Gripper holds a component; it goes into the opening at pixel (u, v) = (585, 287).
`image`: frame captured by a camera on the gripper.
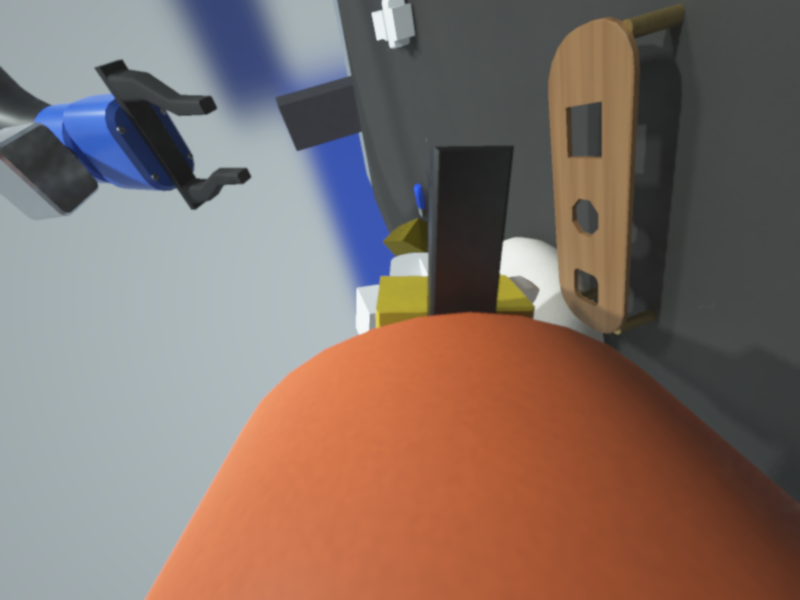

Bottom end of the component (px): (532, 290)
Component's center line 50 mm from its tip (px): (432, 308)
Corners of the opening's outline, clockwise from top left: (573, 266), (598, 277), (598, 308), (574, 295)
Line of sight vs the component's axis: 49°
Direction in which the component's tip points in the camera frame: [0.93, -0.15, 0.33]
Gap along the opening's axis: 1.77 cm
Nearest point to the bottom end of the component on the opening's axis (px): (547, 300)
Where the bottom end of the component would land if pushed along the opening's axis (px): (568, 278)

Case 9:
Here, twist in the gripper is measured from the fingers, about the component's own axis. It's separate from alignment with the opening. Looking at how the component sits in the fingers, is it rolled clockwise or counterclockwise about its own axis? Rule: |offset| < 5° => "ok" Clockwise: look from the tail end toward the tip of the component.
Clockwise

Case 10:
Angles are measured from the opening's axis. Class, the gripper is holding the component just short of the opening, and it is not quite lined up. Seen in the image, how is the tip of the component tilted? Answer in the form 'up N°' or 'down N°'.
down 8°

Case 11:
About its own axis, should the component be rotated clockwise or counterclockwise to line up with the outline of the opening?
Counterclockwise

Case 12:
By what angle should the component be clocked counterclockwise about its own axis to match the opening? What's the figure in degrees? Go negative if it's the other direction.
15

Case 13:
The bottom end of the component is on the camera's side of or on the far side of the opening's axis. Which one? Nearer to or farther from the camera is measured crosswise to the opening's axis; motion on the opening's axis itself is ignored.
Far side

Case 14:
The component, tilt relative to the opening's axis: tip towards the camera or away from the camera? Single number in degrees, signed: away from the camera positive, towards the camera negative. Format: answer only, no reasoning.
16

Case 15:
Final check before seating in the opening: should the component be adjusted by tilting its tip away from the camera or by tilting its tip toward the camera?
It should be adjusted by tilting its tip 16° toward the camera.
